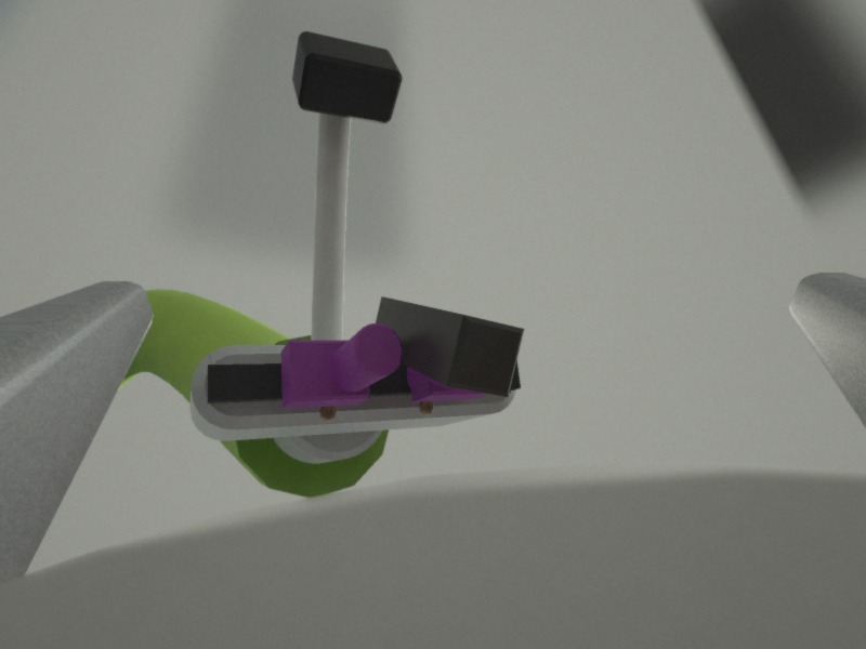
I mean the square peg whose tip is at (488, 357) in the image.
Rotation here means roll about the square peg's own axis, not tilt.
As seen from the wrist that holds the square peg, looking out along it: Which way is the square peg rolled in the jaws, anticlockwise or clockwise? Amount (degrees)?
Anticlockwise, 10.8°
